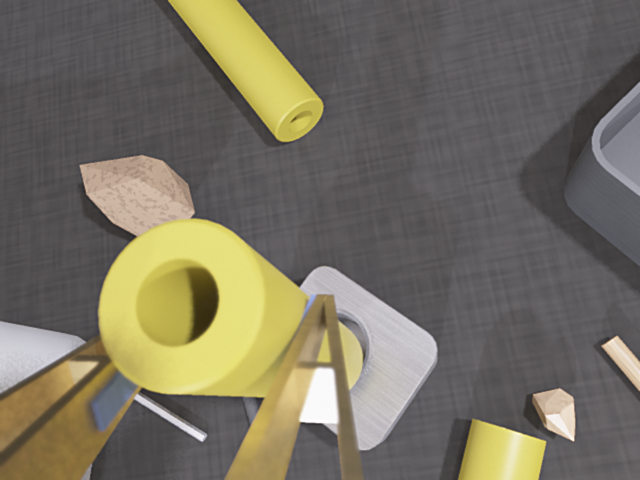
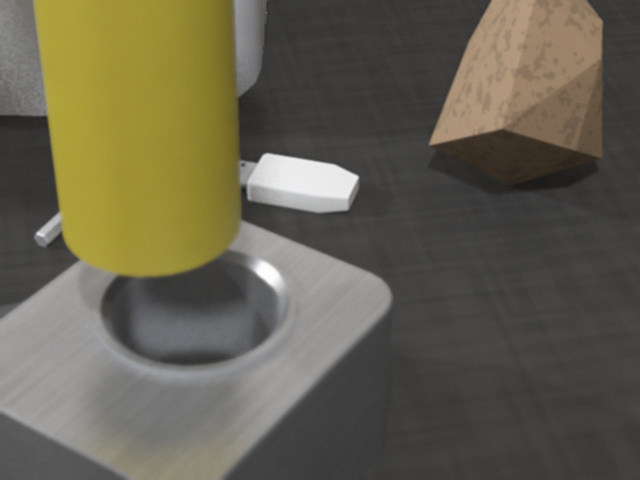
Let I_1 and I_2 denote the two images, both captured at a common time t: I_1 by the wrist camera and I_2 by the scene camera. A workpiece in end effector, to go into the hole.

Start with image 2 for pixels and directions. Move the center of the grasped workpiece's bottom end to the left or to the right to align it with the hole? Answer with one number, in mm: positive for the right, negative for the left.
5.8
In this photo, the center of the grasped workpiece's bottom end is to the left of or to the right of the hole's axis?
Left
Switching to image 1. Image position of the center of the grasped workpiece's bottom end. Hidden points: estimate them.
(324, 359)
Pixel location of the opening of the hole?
(330, 347)
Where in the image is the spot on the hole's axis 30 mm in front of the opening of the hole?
(314, 339)
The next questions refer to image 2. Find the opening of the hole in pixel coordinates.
(195, 302)
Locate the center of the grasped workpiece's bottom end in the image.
(152, 221)
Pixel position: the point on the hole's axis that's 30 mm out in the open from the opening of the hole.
(186, 143)
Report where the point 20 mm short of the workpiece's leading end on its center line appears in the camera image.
(143, 108)
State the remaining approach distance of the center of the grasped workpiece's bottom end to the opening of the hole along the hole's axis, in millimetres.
16.7 mm
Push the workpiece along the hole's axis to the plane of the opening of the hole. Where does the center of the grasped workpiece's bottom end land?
(159, 307)
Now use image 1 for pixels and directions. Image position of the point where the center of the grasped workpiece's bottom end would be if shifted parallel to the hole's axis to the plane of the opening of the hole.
(332, 362)
